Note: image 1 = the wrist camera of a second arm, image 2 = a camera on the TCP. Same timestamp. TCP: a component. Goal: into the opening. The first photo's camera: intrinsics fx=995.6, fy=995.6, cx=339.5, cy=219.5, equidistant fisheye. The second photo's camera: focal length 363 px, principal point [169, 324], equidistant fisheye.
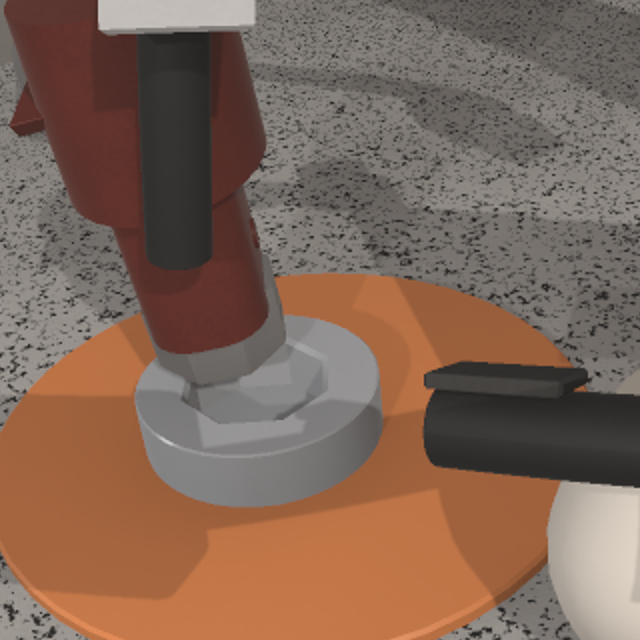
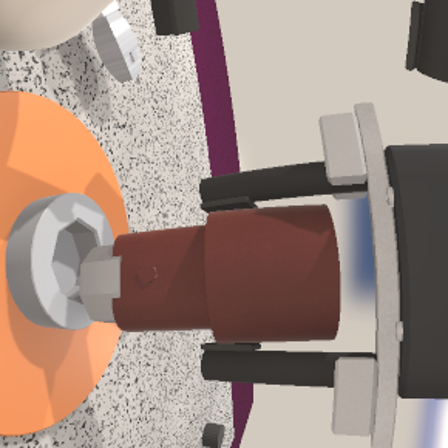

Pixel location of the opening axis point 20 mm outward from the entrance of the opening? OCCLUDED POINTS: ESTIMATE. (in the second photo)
[129, 260]

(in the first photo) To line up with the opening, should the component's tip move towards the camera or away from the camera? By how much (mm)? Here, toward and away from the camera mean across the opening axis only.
towards, 8.3 mm

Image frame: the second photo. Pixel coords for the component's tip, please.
[97, 286]

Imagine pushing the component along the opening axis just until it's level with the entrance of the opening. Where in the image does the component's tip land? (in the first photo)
[227, 359]

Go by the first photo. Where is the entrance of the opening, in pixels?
[255, 378]

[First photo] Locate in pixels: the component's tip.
[223, 340]

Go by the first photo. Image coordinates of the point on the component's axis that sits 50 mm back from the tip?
[154, 122]

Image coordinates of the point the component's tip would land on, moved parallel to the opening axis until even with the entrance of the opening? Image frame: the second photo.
[86, 285]

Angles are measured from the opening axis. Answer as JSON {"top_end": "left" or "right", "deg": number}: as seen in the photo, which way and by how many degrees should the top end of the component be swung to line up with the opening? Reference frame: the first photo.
{"top_end": "right", "deg": 7}

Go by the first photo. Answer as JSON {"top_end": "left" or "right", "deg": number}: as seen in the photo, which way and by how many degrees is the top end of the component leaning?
{"top_end": "left", "deg": 7}

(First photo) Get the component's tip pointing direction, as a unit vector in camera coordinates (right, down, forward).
[0.18, 0.82, 0.54]

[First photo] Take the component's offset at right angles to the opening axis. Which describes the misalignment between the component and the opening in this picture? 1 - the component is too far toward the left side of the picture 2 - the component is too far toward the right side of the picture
1

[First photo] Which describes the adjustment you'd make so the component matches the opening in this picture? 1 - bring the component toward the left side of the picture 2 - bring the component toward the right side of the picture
2

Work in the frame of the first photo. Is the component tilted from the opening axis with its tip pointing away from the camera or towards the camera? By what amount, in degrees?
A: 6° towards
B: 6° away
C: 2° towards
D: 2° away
B

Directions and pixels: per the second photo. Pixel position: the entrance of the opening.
[80, 261]

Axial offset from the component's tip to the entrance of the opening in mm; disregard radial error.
4.7 mm

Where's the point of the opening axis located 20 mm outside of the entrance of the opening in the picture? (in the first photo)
[241, 290]
